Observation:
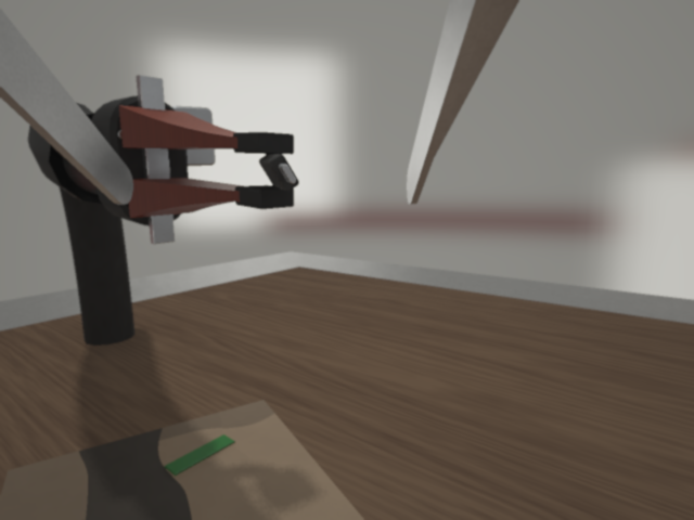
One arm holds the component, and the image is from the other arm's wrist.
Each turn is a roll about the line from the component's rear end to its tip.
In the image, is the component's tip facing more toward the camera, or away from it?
toward
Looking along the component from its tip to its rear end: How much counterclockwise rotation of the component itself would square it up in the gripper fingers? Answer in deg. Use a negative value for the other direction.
-32
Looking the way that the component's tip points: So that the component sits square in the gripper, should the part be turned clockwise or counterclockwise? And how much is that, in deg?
counterclockwise, 32 degrees
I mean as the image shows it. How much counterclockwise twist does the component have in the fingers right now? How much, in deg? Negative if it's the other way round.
32
